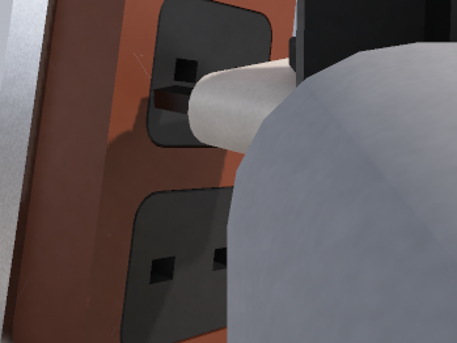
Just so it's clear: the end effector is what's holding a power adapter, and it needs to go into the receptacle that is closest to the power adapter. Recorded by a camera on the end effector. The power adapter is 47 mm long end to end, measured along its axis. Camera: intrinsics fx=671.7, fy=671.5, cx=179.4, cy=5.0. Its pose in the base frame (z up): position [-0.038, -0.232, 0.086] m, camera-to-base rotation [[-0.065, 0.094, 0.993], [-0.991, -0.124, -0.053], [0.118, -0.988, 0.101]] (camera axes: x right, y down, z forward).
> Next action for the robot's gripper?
Tilt the power adapter's back end 6.4° away from the camera, pivoting on its tip. Turn it 13.3° clockwise, as seen from its back end. Move the power adapter 4 mm up in the image and 10 mm away from the camera. Then slide it straight in.
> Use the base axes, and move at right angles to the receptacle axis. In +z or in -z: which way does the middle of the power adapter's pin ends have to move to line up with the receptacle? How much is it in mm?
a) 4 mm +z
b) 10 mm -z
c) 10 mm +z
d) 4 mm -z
a
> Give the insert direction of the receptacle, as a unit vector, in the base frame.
[0.72, 0.69, 0.00]
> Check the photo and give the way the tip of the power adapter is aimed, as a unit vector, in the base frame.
[0.80, 0.60, 0.01]
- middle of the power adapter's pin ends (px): (200, 88)
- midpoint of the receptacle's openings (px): (215, 74)
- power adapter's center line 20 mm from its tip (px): (265, 98)
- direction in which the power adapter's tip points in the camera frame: [-0.65, -0.01, 0.76]
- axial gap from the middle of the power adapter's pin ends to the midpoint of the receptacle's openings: 4 mm
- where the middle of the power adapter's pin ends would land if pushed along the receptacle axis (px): (186, 86)
